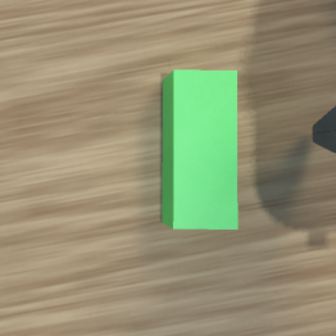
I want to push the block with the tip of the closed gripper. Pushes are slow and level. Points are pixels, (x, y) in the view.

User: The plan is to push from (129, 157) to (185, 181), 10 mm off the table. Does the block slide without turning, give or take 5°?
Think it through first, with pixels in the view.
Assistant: In the view, it goes mostly right.
The center of mass is at (198, 150).
The push's line passes below the center of mass.
Pushing right, below the center of mass, turns it counterclockwise.
Answer: No.
